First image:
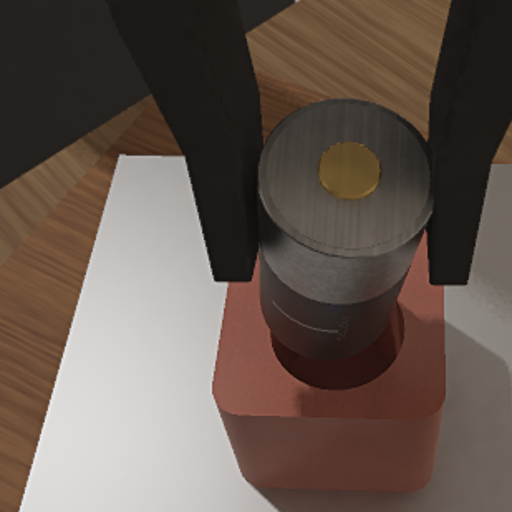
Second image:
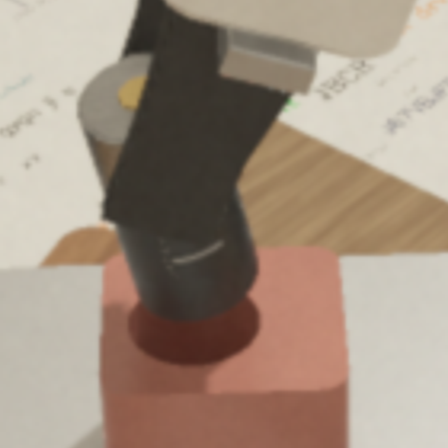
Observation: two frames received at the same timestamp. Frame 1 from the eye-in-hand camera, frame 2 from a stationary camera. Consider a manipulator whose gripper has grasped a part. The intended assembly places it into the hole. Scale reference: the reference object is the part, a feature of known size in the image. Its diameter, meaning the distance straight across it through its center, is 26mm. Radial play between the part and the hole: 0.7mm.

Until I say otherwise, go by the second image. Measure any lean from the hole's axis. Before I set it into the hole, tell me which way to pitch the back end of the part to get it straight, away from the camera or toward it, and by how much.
Away from the camera by 7°
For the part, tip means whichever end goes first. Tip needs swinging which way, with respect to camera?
Toward the camera.
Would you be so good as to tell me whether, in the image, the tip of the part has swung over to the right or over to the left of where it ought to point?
It has swung 10° over to the right.
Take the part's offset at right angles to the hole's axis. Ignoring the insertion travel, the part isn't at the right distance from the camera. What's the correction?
Bring it closer to the camera.
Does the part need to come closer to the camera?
Yes.
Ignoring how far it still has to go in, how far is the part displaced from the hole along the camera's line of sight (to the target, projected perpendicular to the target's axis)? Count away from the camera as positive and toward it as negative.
+2 mm
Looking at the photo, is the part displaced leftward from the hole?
No
